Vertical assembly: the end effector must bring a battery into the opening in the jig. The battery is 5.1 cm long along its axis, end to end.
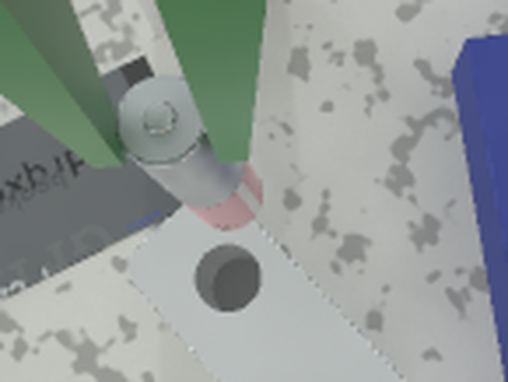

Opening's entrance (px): [227, 277]
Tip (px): [228, 196]
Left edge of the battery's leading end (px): [194, 197]
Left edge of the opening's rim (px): [194, 277]
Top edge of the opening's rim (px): [228, 243]
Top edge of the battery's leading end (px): [229, 161]
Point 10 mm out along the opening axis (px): [223, 274]
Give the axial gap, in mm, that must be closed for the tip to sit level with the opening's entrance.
Unclear from nearly end-on: roughly 47 to 70 mm. A side view would settle it.
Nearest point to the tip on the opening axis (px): [198, 256]
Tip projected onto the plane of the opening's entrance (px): [251, 230]
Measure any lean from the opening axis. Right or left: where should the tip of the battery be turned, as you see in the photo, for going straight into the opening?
left
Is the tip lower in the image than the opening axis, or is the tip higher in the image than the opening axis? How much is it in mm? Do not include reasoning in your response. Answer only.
Higher, 12.1 mm
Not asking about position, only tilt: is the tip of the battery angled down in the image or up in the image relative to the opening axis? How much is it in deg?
Down, 3°
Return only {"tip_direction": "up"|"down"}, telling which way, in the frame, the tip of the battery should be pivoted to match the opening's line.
{"tip_direction": "up"}
